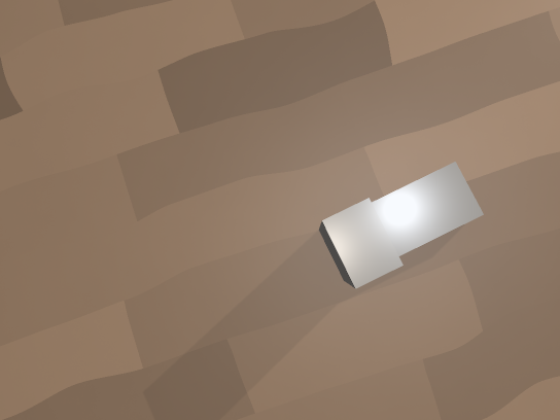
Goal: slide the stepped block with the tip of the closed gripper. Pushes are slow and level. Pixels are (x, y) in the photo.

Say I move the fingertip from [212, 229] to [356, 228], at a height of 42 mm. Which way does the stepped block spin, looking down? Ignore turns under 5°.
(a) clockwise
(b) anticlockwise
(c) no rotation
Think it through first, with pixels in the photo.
In the photo, it goes mostly right.
The center of mass is at [381, 231]. Projected to the push's height, it's at [391, 227].
The push's line passes through the center of mass.
Pushing right, through the center of mass, slides it with almost no turn.
Answer: c
